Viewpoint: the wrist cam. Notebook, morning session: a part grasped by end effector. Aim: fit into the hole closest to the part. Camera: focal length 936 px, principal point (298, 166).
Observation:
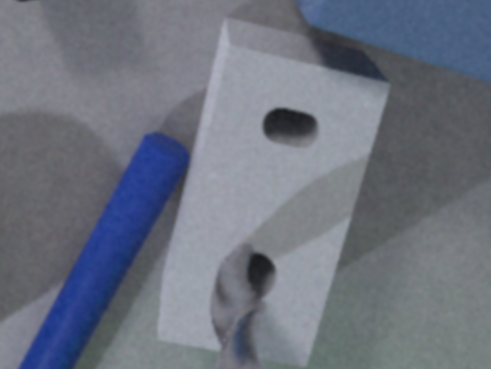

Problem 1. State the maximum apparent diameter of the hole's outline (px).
53 px
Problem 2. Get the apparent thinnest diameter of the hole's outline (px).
48 px
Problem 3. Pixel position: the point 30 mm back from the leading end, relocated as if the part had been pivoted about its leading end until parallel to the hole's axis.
(241, 345)
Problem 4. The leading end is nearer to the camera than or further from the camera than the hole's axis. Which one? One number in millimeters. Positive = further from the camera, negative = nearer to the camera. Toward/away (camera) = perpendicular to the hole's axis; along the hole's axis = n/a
-3.1
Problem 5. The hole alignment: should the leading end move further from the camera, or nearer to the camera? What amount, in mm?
further, 3.1 mm
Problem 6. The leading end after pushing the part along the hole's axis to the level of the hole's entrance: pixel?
(234, 262)
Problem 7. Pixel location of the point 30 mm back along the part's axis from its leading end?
(243, 349)
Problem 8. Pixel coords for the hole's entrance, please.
(250, 276)
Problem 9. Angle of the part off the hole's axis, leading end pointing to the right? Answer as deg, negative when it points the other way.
0
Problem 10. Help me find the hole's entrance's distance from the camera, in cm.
17.0 cm
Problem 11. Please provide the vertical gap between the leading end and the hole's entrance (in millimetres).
0.2 mm
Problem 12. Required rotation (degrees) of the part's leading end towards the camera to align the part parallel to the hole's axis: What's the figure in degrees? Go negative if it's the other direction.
-1
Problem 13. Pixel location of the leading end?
(234, 262)
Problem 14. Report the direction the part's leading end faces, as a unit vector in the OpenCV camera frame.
[-0.11, -0.33, 0.94]
